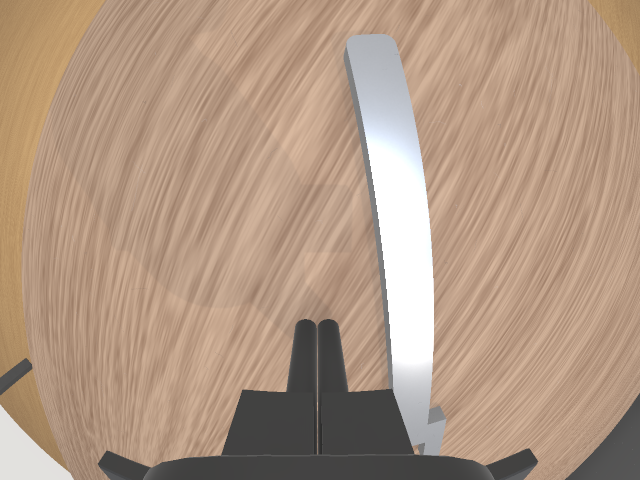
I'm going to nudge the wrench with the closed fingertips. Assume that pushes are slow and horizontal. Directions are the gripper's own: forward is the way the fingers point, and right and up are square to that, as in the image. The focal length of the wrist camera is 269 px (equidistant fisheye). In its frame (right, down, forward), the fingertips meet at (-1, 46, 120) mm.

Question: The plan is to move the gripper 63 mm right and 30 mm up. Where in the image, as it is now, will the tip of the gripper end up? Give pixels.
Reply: (452, 274)

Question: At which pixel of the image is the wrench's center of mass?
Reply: (409, 339)

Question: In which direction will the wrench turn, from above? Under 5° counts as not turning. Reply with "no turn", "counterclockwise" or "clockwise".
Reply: clockwise
